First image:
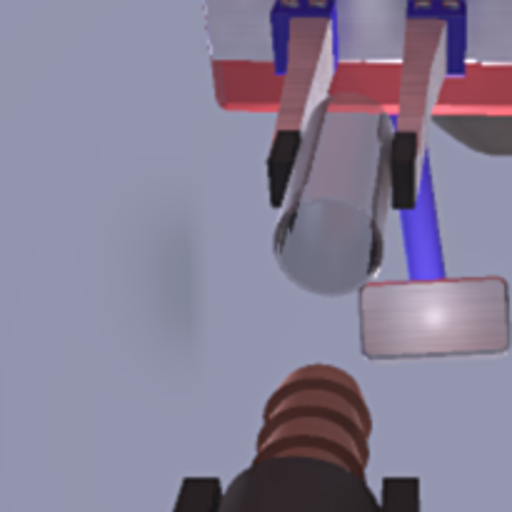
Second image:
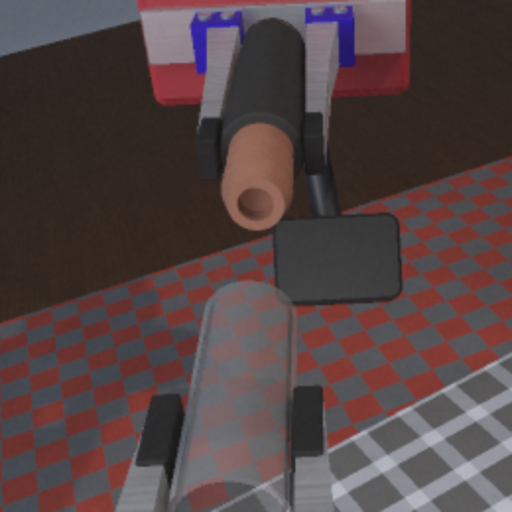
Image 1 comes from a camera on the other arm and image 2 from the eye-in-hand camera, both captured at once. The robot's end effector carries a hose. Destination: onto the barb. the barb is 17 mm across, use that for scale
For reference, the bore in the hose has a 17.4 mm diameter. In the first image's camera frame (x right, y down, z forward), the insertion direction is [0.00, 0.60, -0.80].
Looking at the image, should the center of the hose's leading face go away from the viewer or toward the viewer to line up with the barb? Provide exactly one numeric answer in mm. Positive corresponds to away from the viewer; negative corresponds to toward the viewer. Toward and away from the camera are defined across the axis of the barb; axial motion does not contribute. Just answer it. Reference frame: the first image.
+11.6

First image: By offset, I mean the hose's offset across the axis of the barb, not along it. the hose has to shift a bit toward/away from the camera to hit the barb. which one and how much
away, 11.6 mm

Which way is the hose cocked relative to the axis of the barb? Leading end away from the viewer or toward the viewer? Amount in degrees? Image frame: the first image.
0°

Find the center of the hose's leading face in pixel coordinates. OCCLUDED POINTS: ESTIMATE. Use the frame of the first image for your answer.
[328, 248]

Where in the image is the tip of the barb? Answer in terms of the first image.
[321, 398]

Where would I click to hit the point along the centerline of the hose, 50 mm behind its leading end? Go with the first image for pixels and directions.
[349, 143]

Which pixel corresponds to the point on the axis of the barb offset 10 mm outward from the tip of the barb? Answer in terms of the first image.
[327, 363]

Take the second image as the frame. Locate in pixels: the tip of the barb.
[255, 204]

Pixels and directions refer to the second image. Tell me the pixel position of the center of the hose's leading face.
[251, 319]

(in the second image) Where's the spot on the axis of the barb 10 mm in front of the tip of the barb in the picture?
[253, 225]

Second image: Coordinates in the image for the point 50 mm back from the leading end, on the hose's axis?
[232, 500]

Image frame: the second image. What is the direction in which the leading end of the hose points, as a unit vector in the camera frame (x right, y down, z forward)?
[-0.04, -0.60, 0.80]

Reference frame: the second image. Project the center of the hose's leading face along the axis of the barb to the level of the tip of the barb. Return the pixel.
[258, 250]

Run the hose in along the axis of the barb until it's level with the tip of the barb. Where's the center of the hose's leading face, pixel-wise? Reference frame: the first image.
[311, 334]
